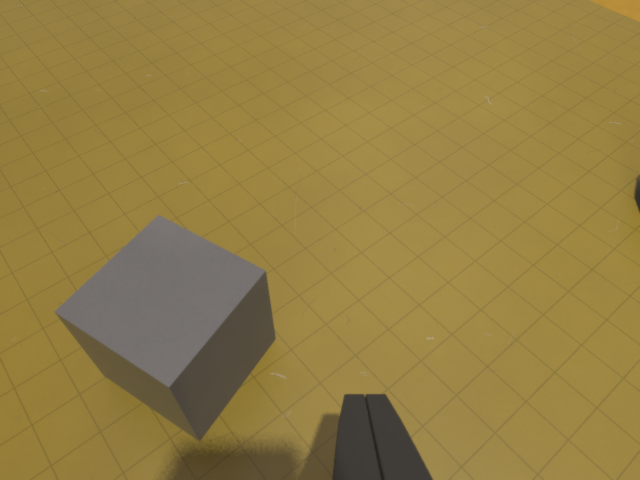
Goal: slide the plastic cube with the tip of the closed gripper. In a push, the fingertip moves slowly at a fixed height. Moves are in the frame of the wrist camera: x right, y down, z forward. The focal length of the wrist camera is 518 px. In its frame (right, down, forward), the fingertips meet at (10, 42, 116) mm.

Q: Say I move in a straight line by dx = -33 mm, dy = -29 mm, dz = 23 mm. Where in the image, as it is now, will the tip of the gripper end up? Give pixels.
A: (234, 287)

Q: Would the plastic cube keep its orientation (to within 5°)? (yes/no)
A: no

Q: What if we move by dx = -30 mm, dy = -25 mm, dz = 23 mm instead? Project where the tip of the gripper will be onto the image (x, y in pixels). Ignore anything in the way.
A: (245, 301)

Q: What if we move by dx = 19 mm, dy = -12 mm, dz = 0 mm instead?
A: (449, 374)
